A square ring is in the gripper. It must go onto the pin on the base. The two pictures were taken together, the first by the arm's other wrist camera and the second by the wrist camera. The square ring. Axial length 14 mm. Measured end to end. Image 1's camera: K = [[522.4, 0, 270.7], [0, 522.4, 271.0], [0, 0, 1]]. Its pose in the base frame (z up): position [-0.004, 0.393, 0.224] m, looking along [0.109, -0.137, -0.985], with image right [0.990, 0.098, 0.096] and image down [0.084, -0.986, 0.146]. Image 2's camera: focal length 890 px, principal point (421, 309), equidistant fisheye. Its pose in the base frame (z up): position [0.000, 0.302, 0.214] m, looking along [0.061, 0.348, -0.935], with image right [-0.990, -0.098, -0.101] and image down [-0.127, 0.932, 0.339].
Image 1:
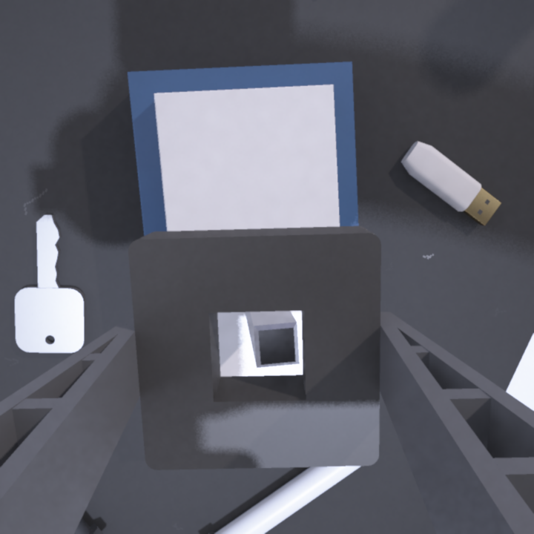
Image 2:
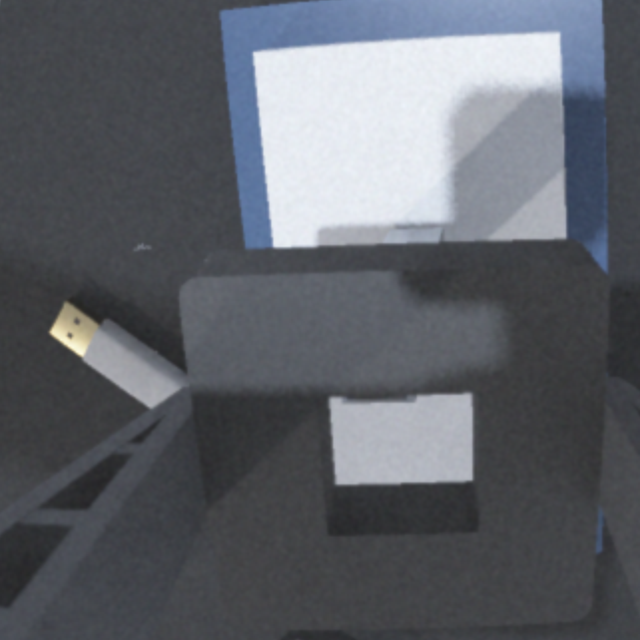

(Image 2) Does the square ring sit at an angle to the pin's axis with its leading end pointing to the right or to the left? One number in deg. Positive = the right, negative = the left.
-5
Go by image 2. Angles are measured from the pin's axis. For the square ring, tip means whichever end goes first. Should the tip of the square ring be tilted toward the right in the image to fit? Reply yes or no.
yes
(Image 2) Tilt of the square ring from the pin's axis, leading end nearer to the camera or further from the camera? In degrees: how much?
4° further
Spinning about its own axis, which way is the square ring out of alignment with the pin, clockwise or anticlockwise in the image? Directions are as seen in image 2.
It's out clockwise.
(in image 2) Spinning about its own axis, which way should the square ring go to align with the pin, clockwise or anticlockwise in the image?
It should go anticlockwise.
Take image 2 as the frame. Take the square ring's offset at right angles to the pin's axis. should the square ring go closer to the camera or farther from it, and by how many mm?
closer to the camera, 3.0 mm
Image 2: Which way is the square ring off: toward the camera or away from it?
Away from the camera, 3.0 mm.
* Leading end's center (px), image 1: (260, 336)
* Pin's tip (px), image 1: (277, 346)
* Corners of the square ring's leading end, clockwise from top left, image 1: (144, 231), (369, 225), (367, 433), (160, 437)
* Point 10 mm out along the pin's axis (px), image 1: (281, 358)
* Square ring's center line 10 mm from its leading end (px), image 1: (258, 350)
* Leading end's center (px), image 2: (401, 421)
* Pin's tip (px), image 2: (374, 372)
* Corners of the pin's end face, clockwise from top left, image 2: (341, 344), (402, 342), (407, 399), (347, 400)
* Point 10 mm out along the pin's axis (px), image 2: (363, 401)
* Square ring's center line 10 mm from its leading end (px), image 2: (400, 453)
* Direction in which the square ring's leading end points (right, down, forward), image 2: [-0.01, -0.30, 0.95]
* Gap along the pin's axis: 6.4 mm
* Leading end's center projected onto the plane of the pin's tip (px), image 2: (406, 401)
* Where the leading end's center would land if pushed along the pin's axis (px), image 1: (258, 329)
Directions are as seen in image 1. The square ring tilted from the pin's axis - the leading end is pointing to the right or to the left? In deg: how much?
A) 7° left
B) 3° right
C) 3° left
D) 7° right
D
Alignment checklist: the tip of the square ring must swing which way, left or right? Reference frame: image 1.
left
